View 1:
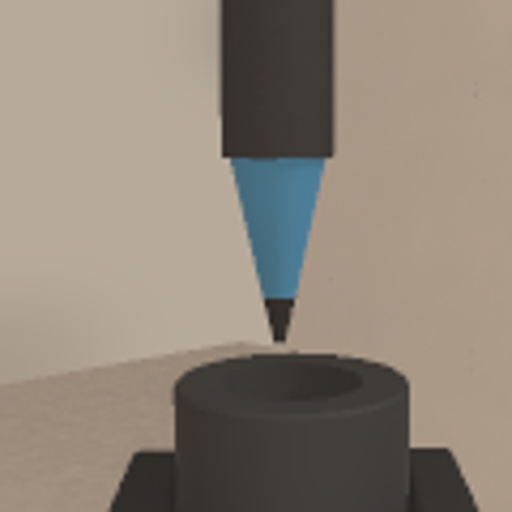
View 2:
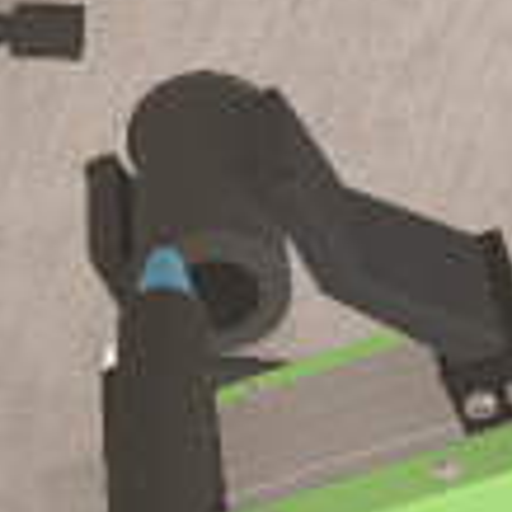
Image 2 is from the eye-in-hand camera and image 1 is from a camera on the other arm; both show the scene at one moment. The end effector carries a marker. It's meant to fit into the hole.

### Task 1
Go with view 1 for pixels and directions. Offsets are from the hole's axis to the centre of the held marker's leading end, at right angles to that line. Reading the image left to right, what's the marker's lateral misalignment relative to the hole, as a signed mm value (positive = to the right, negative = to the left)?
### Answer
-1.2 mm
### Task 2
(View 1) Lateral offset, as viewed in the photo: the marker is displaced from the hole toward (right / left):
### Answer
Left
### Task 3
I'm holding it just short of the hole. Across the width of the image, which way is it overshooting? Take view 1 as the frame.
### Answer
To the left.
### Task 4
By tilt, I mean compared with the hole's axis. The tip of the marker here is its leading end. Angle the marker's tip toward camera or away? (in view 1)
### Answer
away
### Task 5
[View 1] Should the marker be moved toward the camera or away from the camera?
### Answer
toward the camera
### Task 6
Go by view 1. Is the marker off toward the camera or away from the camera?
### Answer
away from the camera
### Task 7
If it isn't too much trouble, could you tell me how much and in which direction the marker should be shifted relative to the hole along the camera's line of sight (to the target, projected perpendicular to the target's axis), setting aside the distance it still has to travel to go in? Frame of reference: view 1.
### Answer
13.5 mm toward the camera
